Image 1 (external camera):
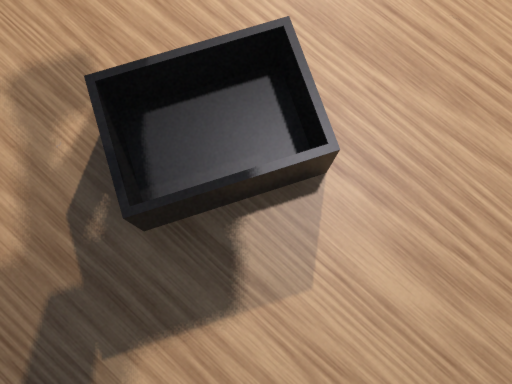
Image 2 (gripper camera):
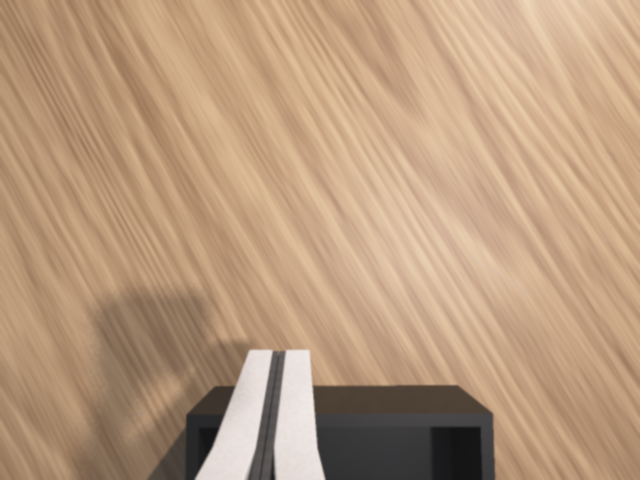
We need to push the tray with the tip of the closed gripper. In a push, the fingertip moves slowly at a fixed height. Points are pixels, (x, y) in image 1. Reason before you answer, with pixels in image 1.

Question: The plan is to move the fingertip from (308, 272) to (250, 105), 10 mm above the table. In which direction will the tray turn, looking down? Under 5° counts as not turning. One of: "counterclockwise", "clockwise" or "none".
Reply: Center of mass: (214, 130)
Looking along the push, its line passes 21 mm right of the center of mass.
Pushing on the right turns it counterclockwise.
Answer: counterclockwise
